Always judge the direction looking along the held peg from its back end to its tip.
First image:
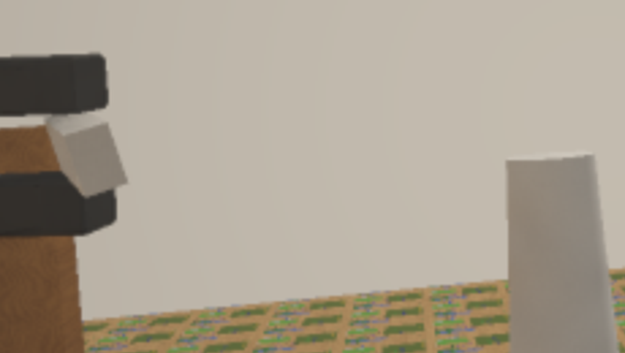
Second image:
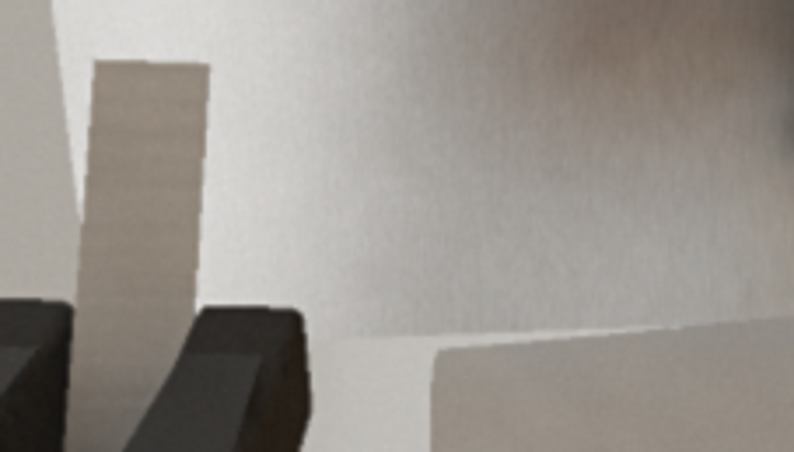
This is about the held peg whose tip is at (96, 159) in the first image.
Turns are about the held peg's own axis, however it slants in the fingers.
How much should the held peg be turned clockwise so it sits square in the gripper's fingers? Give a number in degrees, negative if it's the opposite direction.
-14
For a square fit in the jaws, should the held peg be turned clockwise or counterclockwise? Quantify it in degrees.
14° counterclockwise
